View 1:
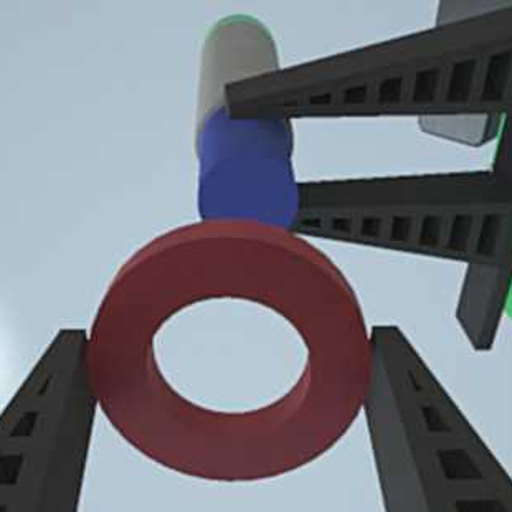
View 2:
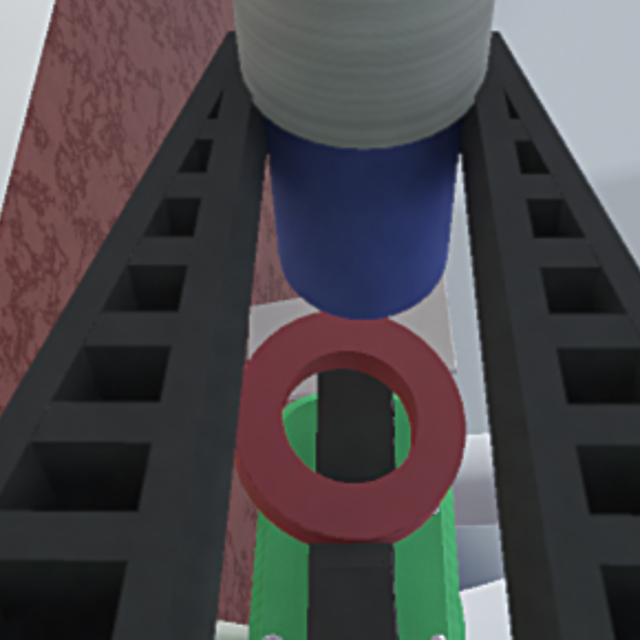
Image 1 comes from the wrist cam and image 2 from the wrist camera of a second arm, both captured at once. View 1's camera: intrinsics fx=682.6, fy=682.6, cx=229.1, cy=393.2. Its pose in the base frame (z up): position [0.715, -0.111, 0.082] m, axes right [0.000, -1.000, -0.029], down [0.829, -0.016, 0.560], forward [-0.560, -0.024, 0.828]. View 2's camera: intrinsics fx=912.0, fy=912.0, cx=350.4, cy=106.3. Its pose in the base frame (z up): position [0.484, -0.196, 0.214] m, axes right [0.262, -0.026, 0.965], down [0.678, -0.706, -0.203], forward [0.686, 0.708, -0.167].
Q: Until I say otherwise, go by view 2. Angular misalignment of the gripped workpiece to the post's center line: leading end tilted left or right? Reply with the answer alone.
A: right
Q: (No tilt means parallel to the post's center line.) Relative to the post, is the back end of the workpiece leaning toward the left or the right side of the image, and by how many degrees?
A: Toward the left side, 8.1 degrees
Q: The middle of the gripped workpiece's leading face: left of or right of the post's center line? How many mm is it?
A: left, 2.2 mm
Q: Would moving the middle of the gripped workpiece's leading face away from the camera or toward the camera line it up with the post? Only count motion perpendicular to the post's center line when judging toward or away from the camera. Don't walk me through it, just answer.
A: toward
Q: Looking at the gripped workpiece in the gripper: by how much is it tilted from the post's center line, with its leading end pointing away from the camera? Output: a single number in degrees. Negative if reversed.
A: -3.2
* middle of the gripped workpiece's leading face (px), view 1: [230, 348]
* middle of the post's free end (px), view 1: [247, 202]
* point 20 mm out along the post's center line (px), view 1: [250, 244]
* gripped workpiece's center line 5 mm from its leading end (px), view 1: [229, 363]
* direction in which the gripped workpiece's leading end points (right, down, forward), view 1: [0.05, -0.55, 0.84]
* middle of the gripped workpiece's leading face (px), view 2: [351, 414]
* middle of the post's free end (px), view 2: [363, 246]
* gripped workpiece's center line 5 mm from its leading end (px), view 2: [347, 424]
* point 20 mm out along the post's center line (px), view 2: [363, 322]
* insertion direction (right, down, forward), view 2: [-0.01, -0.71, -0.71]
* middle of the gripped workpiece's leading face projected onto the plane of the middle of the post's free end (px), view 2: [347, 221]
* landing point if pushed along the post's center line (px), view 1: [228, 193]
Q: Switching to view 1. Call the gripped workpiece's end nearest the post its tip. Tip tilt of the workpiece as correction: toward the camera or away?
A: As correction, the tip should be tilted 8.3° toward the camera.
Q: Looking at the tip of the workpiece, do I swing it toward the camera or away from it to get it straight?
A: Toward
